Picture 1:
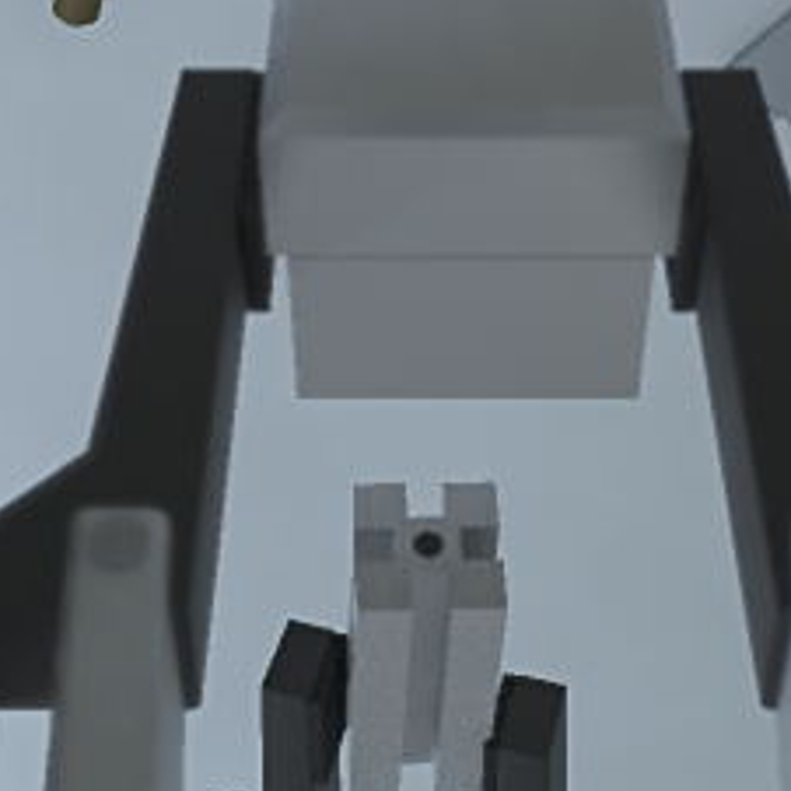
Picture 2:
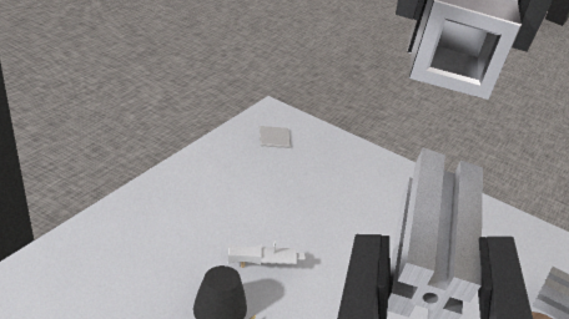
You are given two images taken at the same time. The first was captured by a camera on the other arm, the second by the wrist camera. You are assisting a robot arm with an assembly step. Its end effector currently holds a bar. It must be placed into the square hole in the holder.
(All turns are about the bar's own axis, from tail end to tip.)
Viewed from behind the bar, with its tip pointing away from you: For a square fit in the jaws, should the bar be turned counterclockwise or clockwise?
Counterclockwise
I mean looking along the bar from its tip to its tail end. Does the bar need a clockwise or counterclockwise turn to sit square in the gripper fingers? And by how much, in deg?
Clockwise, 18.8°
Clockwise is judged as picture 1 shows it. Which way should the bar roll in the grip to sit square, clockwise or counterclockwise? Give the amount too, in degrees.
Clockwise, 18.8°
